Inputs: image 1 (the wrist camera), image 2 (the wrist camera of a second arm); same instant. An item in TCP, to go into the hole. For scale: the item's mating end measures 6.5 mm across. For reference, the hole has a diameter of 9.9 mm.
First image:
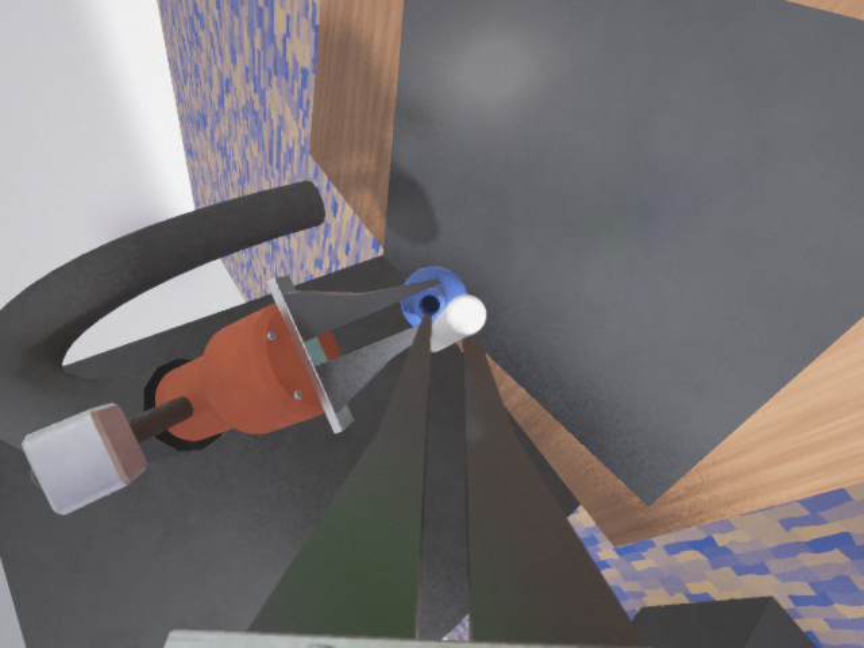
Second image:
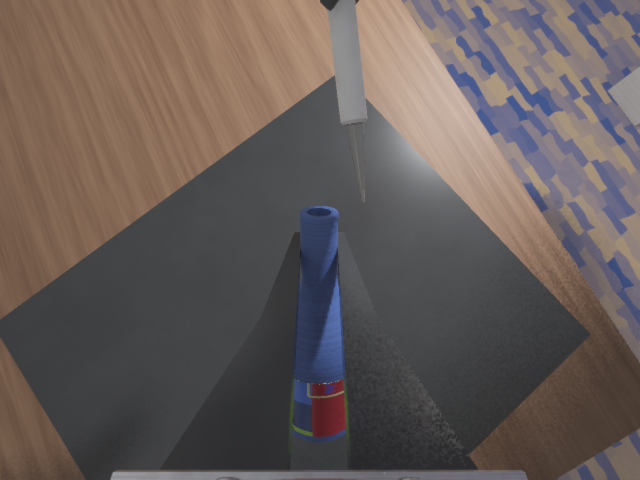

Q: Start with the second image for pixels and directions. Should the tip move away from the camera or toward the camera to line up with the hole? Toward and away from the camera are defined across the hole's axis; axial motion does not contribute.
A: Away
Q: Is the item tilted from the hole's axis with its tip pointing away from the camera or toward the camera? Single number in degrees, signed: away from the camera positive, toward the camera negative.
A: -11
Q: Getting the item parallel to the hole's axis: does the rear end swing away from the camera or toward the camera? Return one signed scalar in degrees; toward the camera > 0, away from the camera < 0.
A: 11
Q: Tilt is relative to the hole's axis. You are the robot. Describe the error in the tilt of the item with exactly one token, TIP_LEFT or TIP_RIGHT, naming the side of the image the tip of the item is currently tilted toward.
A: TIP_RIGHT
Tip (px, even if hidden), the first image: x=427, y=345
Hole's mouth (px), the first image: x=429, y=305
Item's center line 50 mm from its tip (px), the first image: x=440, y=334
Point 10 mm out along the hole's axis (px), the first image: x=428, y=306
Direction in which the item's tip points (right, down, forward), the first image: [-0.10, 0.13, 0.99]
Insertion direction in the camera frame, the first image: [0.04, -0.08, 1.00]
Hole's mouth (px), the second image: x=319, y=212
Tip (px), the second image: x=363, y=202
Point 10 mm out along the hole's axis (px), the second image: x=319, y=187
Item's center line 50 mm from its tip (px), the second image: x=346, y=53
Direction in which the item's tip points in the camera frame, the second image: [0.14, 0.97, 0.20]
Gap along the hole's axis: 6.4 mm
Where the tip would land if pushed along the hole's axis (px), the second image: x=362, y=218
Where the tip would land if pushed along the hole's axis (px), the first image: x=428, y=343
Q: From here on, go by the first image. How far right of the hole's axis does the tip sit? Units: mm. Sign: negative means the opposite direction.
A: -0.6
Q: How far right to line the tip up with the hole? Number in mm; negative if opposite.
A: 0.6
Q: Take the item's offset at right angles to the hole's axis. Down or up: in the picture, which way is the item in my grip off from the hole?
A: down
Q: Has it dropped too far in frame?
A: Yes
